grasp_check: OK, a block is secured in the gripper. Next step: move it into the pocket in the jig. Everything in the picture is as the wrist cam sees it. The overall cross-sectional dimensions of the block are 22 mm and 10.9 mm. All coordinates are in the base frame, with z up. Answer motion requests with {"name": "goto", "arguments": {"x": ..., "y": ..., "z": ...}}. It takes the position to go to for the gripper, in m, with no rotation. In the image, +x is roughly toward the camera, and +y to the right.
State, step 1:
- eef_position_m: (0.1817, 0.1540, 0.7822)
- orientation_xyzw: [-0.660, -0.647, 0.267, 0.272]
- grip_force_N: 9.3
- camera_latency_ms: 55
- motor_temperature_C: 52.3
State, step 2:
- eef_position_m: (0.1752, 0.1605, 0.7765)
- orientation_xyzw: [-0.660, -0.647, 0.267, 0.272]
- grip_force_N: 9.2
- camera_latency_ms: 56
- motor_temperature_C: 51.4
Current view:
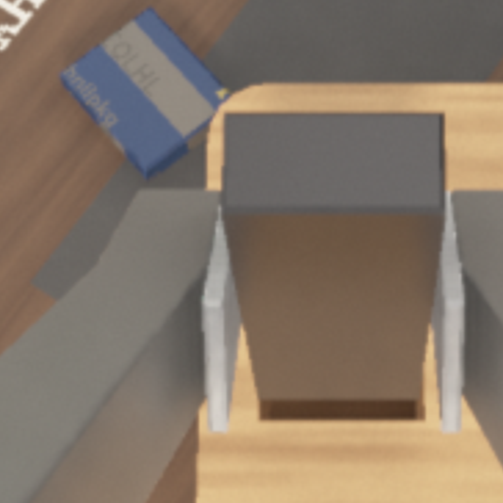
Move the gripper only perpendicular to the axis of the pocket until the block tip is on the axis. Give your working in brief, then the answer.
Now at (0.1752, 0.1605, 0.7765)
Move by (-0.0001, 0.0004, 0.0000)
x: 0.1752 - 0.0001 = 0.1751
y: 0.1605 + 0.0004 = 0.1609
z: 0.7765 + 0.0000 = 0.7765
Answer: {"name": "goto", "arguments": {"x": 0.1751, "y": 0.1609, "z": 0.7765}}
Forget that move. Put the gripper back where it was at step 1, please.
{"name": "goto", "arguments": {"x": 0.1817, "y": 0.1540, "z": 0.7822}}
